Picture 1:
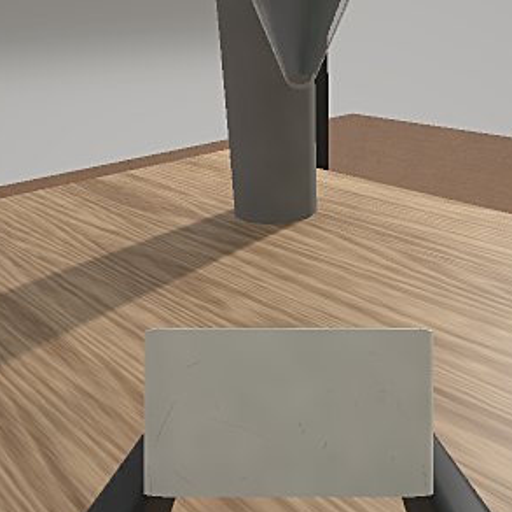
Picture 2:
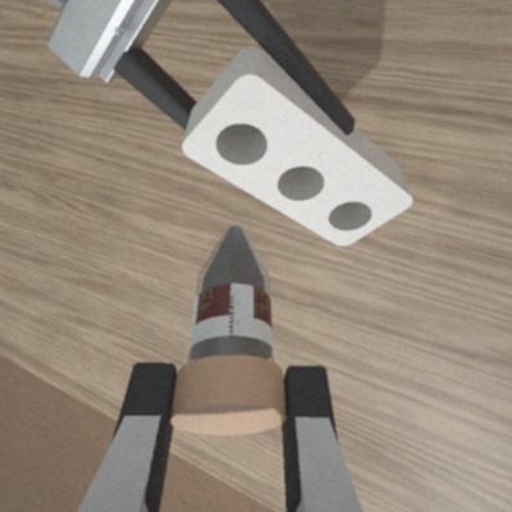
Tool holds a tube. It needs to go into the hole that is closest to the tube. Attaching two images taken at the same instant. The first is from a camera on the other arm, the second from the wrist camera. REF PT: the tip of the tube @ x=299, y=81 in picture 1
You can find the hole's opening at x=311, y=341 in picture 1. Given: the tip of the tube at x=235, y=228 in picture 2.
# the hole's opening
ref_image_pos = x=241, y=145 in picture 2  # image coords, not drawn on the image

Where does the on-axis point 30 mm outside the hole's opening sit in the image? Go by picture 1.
x=311, y=189
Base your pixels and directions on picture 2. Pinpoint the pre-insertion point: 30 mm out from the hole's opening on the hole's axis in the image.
x=238, y=192
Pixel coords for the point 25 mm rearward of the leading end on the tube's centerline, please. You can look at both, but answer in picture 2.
x=233, y=299
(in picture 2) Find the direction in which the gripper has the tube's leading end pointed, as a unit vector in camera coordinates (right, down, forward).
[-0.04, -0.67, 0.74]
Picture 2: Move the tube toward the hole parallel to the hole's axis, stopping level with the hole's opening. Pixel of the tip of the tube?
x=241, y=139
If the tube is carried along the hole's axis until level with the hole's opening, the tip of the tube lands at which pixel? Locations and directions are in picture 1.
x=299, y=340
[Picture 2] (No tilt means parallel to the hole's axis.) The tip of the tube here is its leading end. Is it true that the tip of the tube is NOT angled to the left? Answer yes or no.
no
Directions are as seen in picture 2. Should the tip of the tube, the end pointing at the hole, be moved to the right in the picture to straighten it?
Yes
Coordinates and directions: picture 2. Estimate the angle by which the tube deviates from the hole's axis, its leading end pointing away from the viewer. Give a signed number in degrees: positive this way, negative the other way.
-2
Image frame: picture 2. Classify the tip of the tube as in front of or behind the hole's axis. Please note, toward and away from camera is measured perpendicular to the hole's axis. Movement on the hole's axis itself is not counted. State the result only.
in front
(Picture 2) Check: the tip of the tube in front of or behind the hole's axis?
in front
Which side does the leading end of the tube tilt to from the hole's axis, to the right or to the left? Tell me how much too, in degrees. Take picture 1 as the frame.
left, 1°
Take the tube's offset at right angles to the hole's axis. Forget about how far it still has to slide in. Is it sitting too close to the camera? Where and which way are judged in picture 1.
Yes
